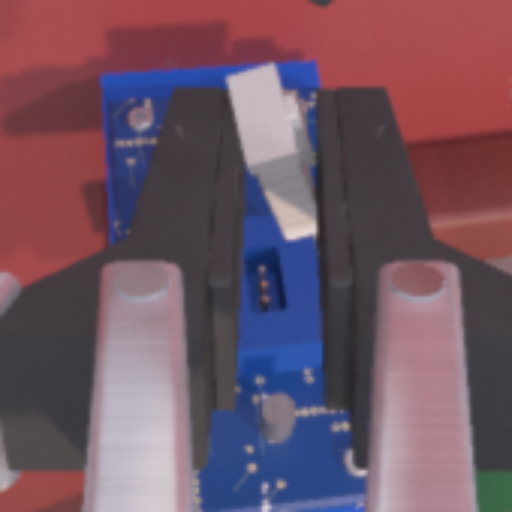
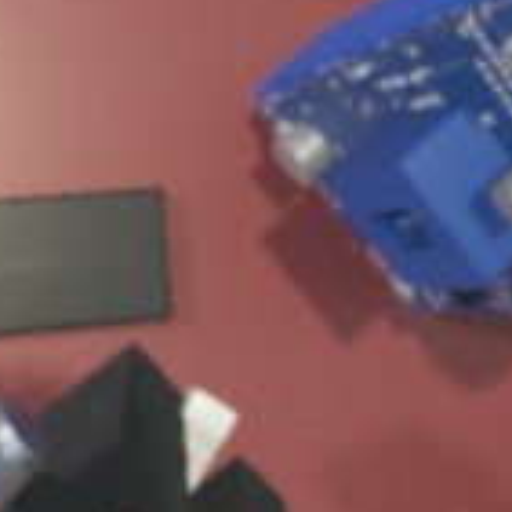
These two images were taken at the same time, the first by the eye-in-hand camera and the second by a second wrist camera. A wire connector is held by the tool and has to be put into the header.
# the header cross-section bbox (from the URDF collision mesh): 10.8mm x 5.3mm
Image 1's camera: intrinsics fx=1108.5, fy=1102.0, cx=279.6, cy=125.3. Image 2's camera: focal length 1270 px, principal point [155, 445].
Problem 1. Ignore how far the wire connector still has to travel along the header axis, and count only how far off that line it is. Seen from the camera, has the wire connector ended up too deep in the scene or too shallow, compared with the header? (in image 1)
Too shallow
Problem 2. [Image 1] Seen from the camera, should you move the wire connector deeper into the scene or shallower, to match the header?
Deeper
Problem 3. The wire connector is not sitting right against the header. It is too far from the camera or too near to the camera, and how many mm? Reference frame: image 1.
Too near to the camera, by 4 mm.
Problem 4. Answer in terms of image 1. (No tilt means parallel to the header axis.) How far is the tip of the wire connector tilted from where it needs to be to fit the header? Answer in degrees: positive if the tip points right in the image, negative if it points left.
+15°
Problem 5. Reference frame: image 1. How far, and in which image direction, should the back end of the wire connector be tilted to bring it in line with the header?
15° to the right
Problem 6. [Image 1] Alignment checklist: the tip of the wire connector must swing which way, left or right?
left
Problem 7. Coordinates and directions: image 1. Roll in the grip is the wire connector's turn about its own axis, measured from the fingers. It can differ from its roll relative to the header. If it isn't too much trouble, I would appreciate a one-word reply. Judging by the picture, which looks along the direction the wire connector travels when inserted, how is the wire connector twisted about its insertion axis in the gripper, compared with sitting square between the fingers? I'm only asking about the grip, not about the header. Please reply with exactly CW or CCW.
CCW
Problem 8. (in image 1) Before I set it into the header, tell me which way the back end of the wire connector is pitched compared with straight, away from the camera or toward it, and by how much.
Toward the camera by 7°
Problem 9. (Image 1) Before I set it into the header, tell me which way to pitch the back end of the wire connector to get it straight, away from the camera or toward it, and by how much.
Away from the camera by 7°
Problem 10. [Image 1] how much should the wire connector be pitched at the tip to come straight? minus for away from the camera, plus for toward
+7°
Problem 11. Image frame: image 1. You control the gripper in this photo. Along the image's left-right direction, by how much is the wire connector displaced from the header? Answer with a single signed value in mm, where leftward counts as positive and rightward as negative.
-3 mm
